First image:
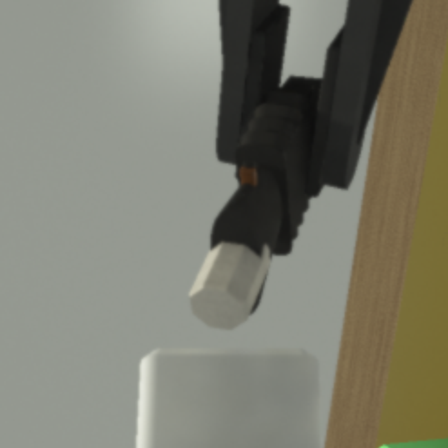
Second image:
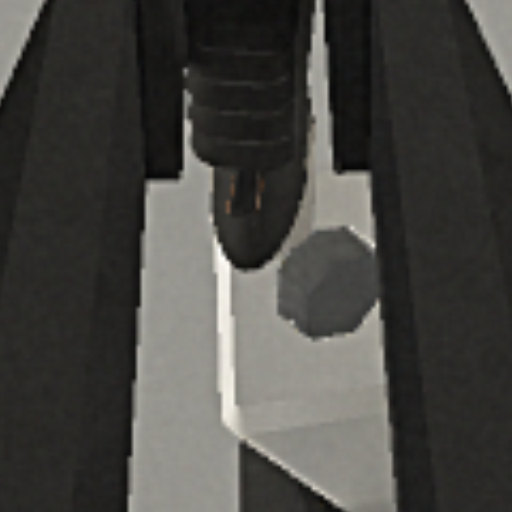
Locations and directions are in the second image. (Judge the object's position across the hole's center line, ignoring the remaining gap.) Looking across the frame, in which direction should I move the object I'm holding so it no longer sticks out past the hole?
To the right.
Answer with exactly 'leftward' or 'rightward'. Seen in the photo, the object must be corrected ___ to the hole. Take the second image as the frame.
rightward
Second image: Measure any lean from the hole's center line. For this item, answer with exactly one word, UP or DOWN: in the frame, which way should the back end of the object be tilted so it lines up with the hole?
DOWN
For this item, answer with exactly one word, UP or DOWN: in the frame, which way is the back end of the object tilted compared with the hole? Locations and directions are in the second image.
UP
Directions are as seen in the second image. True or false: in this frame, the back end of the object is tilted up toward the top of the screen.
True
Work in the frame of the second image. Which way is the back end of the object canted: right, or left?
It's canted right.
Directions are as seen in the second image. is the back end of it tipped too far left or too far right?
right
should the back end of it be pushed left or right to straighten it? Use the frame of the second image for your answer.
left
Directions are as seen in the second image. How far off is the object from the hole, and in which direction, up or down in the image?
2.0 mm up
